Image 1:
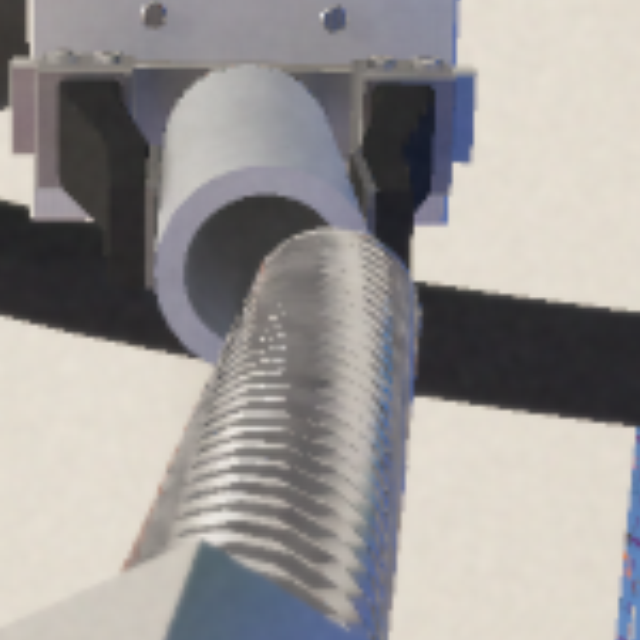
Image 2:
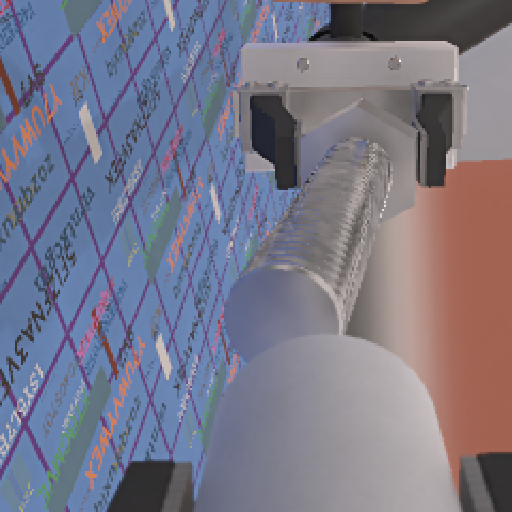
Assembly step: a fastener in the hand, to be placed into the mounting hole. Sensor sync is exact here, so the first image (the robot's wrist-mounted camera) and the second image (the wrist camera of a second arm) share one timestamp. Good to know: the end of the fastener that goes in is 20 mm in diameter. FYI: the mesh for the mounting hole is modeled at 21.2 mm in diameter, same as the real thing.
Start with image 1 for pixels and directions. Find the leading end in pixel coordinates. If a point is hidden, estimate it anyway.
(334, 308)

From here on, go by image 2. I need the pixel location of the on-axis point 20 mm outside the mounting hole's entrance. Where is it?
(325, 368)

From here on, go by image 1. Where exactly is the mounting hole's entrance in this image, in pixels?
(265, 273)

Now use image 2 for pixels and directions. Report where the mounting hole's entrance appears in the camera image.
(326, 438)

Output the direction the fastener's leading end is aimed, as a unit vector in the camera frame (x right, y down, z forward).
[-0.13, 0.27, -0.95]

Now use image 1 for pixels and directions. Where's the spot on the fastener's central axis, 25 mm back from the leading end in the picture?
(314, 382)

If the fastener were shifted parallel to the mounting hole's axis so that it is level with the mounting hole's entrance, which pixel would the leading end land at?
(317, 241)

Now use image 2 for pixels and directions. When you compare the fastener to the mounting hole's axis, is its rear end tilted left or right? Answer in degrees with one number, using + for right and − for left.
9

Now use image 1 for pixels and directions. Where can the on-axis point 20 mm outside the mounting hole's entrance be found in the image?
(272, 323)

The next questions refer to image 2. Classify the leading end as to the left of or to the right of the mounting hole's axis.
left

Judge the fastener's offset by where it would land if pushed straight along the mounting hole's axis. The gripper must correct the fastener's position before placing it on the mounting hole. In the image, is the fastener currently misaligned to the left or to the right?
To the left

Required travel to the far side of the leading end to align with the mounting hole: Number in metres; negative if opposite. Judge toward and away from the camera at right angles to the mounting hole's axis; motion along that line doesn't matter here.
0.0040

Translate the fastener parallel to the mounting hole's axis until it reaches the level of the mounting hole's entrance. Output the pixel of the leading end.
(273, 408)

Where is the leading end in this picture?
(282, 323)

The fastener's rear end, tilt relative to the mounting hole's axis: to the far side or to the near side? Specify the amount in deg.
near side, 1 degree

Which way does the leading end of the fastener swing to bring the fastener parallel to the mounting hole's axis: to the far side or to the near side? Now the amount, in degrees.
near side, 1 degree

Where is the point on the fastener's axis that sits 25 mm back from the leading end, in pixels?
(309, 268)

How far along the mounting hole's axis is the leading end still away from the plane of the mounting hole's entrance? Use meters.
0.0272 m

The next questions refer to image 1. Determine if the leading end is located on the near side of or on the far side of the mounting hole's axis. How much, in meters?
near side, 0.0029 m

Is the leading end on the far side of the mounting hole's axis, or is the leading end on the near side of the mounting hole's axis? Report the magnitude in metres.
near side, 0.0029 m
